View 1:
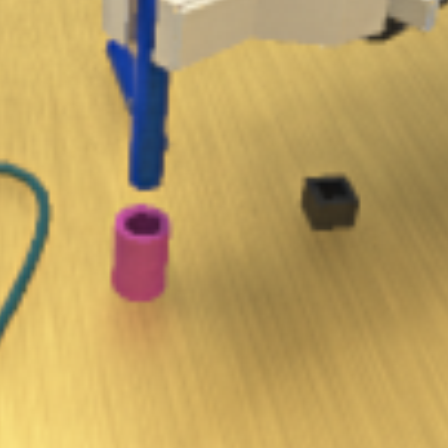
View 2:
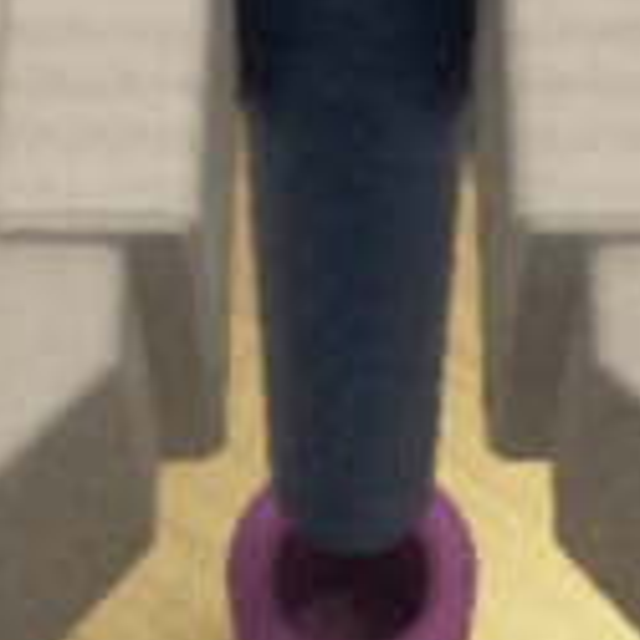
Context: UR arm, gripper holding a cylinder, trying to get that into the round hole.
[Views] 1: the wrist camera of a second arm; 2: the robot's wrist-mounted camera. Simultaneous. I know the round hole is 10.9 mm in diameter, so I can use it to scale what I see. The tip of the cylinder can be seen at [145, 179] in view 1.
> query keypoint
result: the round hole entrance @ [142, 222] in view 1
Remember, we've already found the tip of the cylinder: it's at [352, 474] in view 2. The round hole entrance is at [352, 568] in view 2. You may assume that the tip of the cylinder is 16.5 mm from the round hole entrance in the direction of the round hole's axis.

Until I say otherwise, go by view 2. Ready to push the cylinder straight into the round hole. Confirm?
Yes. It's lined up and straight, so guide it straight in.
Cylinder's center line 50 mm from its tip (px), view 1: [154, 32]
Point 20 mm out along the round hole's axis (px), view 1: [146, 170]
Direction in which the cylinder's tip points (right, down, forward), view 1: [-0.06, 0.86, 0.51]
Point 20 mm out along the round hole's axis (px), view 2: [352, 455]
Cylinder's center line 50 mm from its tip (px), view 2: [355, 27]
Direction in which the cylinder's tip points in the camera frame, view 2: [0.00, 0.57, 0.82]
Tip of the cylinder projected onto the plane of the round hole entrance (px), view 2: [352, 566]
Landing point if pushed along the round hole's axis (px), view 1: [142, 222]
